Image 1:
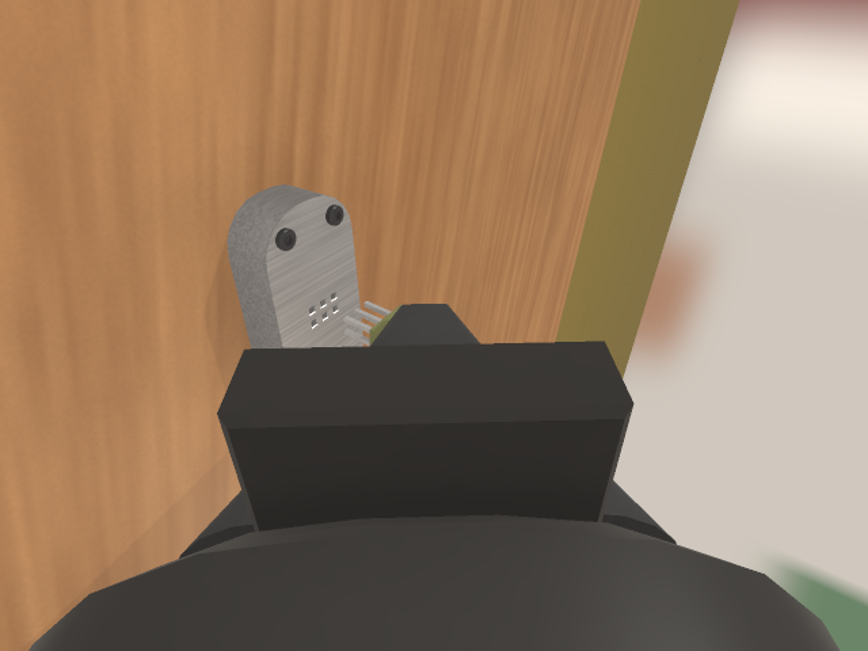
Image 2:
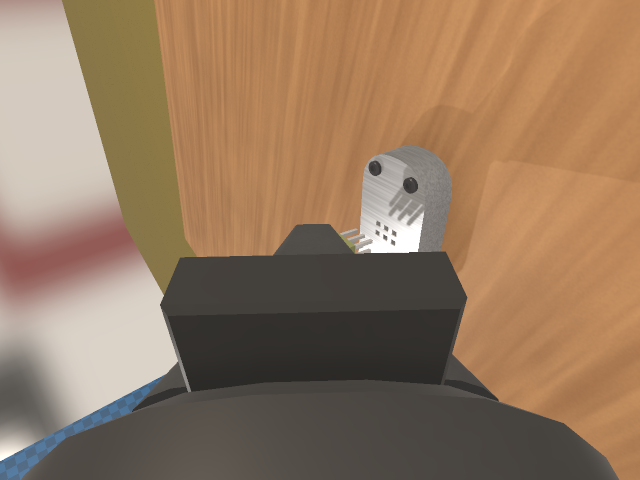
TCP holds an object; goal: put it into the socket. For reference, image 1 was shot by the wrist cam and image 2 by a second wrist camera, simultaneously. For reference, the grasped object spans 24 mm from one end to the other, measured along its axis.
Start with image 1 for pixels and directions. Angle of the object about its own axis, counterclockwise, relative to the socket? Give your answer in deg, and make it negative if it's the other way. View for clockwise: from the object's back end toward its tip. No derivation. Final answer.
0

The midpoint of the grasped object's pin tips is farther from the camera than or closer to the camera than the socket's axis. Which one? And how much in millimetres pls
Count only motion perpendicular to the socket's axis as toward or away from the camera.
1.1 mm farther

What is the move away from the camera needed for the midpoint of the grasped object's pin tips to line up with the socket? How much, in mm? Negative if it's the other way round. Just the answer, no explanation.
-1.1

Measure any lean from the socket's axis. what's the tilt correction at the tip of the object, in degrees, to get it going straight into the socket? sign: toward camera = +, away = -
-5°

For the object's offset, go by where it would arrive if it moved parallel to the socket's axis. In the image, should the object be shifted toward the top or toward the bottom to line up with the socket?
Toward the bottom

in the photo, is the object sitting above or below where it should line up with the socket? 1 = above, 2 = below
1
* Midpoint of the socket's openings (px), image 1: (324, 309)
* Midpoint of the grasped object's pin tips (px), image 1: (355, 317)
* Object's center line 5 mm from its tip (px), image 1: (373, 325)
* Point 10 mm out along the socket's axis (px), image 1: (357, 323)
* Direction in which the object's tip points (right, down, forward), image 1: [-0.85, -0.37, 0.39]
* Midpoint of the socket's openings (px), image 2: (385, 233)
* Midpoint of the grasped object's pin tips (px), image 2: (363, 240)
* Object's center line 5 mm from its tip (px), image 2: (350, 244)
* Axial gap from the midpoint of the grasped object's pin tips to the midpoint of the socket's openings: 8.1 mm
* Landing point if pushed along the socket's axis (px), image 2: (382, 231)
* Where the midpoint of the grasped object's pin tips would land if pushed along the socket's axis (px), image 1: (329, 306)

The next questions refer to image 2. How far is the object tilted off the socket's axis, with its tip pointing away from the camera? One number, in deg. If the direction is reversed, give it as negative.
2

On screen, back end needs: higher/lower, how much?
Lower, 5°

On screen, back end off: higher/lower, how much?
Higher, 5°

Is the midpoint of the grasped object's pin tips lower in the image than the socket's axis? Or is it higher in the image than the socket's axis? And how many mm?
1.0 mm higher

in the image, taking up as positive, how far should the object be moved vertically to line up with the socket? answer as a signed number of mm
-1.0 mm
